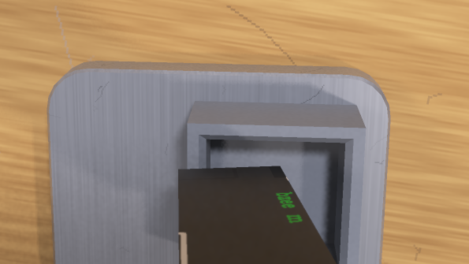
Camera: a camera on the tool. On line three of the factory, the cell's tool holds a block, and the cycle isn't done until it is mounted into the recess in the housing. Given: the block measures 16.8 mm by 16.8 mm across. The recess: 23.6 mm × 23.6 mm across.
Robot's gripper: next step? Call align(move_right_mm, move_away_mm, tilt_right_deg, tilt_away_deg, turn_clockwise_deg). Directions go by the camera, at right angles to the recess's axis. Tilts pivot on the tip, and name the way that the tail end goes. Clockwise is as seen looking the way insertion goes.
align(7.4, 0.1, -7, 8, 1)
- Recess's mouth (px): [273, 208]
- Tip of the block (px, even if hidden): [229, 216]
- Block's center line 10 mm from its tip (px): [234, 236]
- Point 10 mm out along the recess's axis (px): [274, 235]
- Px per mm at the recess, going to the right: 5.8
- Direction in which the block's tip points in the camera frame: [-0.09, -0.09, 0.99]
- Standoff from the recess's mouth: 4.2 mm
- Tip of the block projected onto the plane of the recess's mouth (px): [231, 205]
